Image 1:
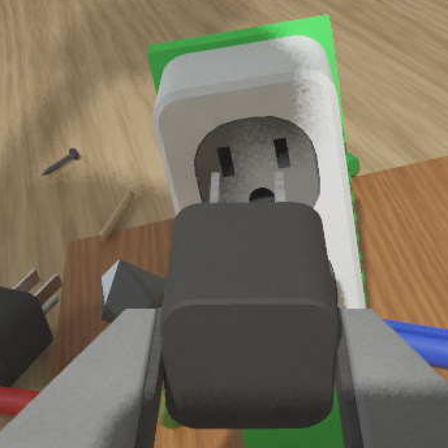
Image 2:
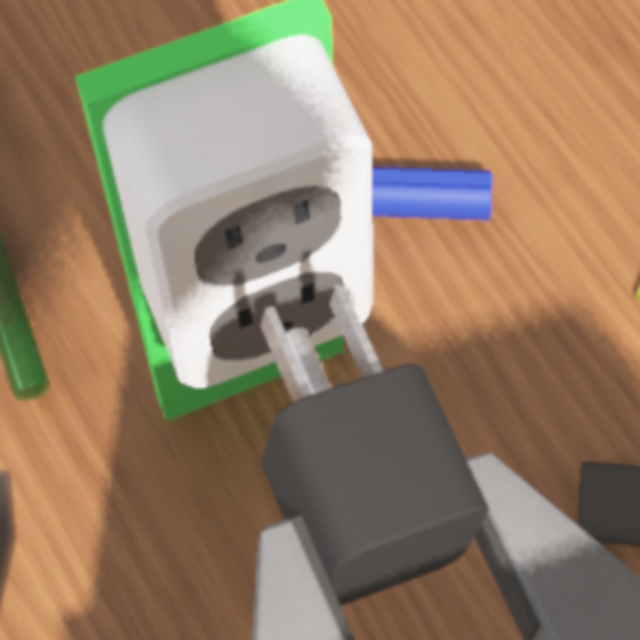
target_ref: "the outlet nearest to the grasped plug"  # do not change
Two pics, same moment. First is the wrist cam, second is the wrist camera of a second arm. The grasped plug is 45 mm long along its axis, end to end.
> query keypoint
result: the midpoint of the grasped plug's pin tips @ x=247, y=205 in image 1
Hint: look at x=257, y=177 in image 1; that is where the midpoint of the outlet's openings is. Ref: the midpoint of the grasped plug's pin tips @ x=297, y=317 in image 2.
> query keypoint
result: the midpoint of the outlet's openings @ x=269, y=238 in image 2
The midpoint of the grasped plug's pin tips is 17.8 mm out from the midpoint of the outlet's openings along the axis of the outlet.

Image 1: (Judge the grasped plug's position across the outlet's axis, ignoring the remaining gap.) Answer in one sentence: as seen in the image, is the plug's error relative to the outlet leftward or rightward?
Its error is leftward.

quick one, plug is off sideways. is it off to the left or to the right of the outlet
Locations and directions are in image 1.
to the left

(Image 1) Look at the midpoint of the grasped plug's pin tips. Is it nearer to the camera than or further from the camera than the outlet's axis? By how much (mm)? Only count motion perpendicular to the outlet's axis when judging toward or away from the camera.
Nearer, 3.5 mm

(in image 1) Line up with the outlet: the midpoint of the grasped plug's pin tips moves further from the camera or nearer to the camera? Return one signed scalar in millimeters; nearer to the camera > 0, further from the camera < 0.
-3.5

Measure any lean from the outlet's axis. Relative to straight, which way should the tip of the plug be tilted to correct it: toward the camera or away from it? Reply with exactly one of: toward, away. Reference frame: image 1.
away

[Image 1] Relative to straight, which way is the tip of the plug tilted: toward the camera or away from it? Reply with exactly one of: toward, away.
toward

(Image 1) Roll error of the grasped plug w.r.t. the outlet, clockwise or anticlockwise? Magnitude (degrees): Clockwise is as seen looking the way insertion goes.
Clockwise, 10 deg

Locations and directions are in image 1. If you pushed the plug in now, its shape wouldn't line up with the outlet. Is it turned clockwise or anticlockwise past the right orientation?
It's turned clockwise past it.
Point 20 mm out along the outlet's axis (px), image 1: x=259, y=225
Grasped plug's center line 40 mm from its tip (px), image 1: x=249, y=345
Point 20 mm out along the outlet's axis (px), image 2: x=312, y=333
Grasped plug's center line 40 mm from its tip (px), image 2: x=391, y=530
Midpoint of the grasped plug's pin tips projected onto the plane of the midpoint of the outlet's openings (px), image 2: x=258, y=231
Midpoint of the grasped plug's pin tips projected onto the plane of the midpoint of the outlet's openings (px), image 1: x=247, y=163
